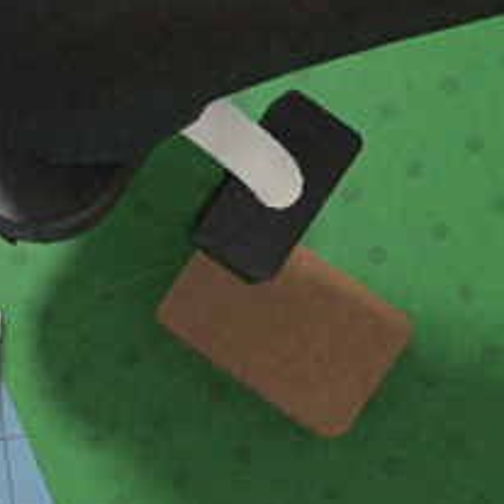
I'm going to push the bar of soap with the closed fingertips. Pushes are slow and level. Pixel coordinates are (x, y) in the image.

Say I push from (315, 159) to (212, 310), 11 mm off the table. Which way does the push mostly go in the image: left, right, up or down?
down

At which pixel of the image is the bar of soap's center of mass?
(282, 323)

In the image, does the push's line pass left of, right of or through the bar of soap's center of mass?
Left of it

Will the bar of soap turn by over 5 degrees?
Yes
